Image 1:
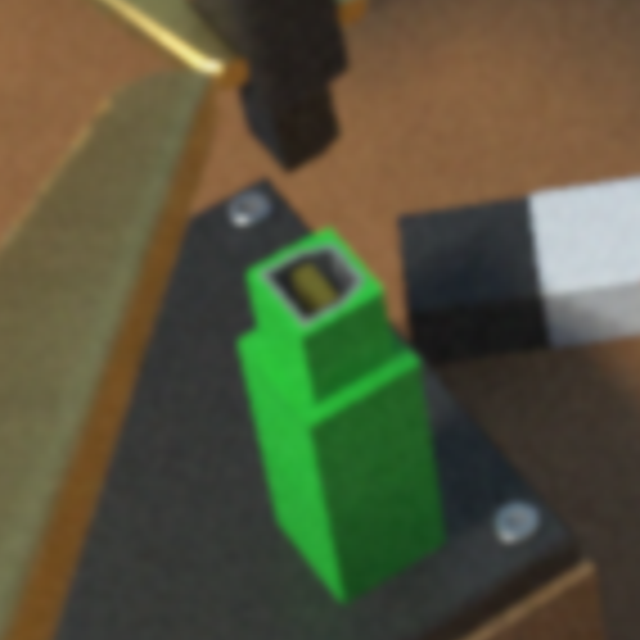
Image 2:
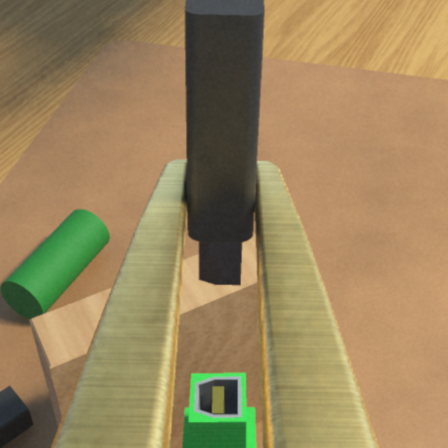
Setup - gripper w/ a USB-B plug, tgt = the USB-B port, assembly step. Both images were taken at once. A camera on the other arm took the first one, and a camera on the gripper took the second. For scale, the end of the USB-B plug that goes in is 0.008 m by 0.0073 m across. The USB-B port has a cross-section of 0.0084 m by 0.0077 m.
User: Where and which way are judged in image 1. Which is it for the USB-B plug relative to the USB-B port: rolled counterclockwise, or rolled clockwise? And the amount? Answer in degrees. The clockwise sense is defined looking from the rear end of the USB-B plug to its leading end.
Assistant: 0 deg
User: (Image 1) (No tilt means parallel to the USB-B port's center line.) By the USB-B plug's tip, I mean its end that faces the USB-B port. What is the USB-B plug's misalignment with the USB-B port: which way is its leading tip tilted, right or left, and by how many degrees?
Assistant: Right, 2 degrees
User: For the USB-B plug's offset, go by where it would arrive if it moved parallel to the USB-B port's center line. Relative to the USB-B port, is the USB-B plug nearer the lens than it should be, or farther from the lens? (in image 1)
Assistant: Nearer
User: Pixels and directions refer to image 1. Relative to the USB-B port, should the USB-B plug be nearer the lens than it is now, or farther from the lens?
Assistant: Farther
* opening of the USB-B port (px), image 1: (315, 281)
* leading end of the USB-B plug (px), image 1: (298, 137)
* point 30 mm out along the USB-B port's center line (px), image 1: (282, 101)
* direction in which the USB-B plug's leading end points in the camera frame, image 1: [0.00, 0.67, 0.74]
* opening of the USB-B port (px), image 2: (218, 396)
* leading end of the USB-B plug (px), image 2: (219, 270)
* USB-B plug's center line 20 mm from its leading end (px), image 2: (221, 179)
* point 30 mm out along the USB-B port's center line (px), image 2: (214, 281)
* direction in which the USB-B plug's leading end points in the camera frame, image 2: [-0.03, 0.81, 0.58]
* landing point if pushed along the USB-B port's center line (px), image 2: (222, 379)
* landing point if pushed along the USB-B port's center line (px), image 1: (329, 308)
